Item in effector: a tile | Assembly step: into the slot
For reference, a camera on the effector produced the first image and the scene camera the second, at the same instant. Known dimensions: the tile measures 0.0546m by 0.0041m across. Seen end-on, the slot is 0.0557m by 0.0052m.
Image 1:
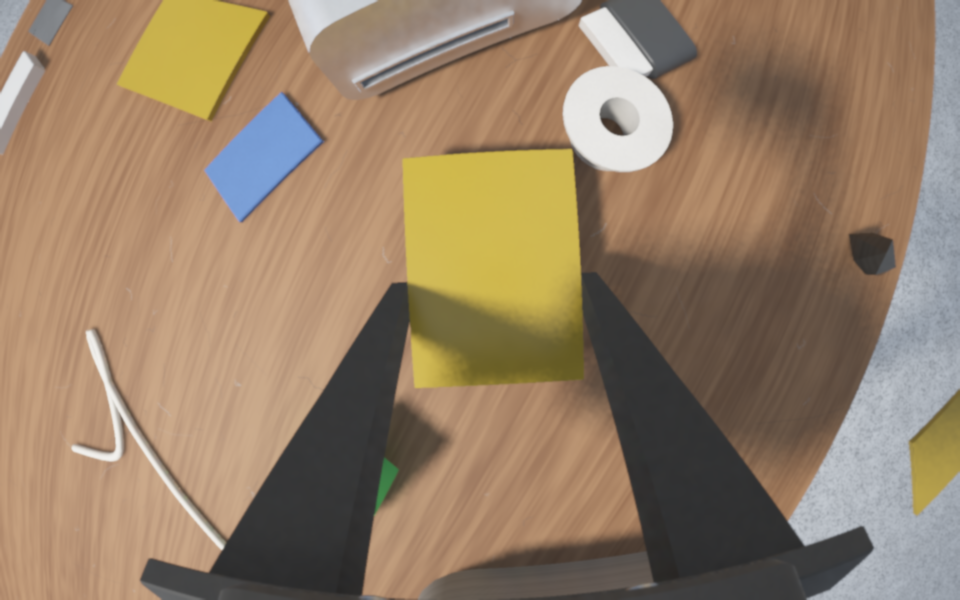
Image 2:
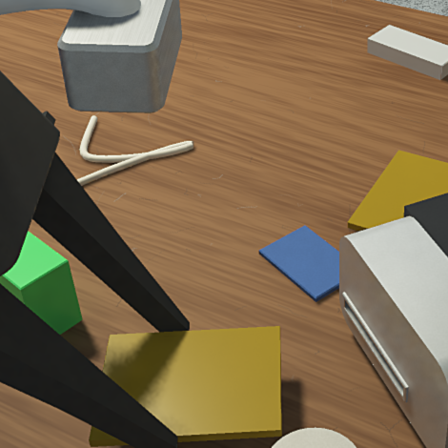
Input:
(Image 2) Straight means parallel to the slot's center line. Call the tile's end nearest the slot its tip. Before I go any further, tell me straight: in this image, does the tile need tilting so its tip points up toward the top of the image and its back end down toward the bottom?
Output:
Yes
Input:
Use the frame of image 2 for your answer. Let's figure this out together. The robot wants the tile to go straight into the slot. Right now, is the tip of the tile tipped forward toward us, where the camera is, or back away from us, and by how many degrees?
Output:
Forward toward us, 14 degrees.
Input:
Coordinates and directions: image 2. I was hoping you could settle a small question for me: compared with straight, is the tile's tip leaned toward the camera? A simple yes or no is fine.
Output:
Yes
